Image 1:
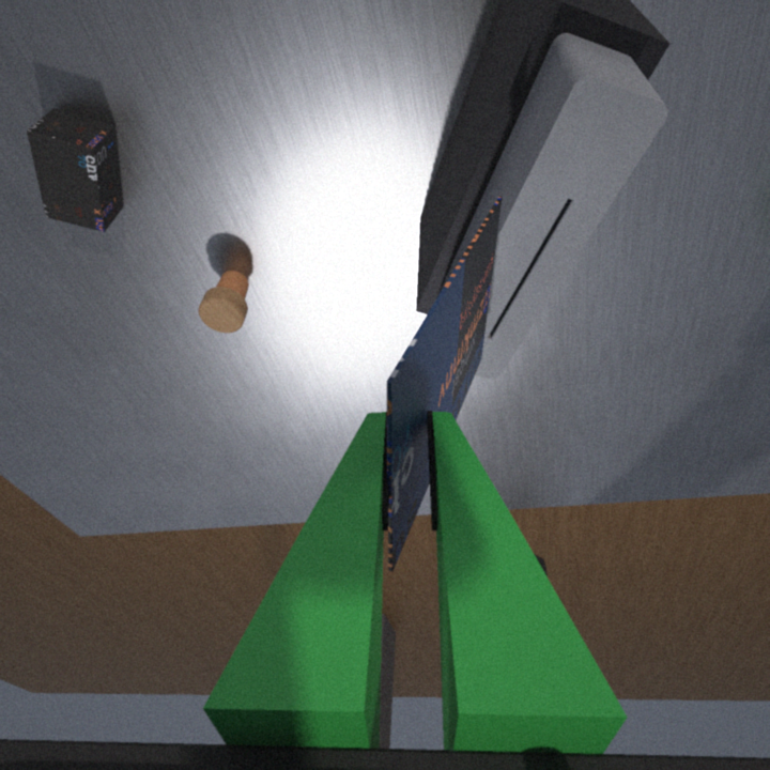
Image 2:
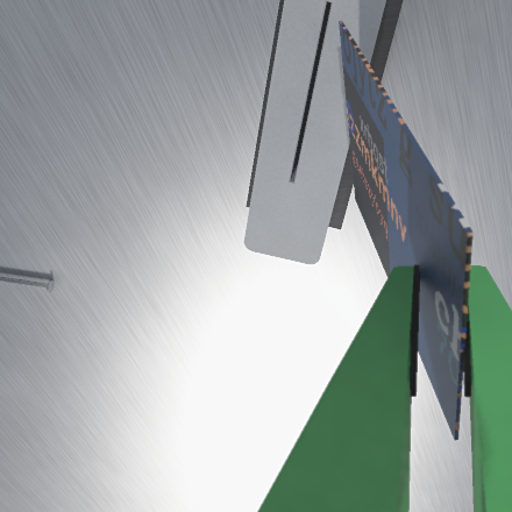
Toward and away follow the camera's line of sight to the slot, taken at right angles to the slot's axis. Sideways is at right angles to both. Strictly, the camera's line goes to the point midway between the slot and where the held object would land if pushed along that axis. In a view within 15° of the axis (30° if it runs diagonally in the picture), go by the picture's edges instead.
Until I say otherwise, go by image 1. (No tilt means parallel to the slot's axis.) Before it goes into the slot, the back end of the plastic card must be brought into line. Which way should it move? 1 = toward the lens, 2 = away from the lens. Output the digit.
2

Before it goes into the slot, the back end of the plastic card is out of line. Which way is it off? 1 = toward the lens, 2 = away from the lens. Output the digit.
1

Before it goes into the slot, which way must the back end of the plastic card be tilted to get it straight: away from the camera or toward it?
The back end must be tilted 11.7° away from the camera.

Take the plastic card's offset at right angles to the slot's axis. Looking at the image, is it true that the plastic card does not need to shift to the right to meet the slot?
No

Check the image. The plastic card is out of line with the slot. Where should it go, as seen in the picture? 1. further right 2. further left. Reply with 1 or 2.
1

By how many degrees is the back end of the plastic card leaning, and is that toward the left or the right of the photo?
14.6°, toward the left.

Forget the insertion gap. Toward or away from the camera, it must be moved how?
Away from the camera

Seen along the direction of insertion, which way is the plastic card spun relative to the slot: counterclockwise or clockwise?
It's spun counterclockwise.

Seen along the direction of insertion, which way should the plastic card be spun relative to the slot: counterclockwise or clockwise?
It should be spun clockwise.
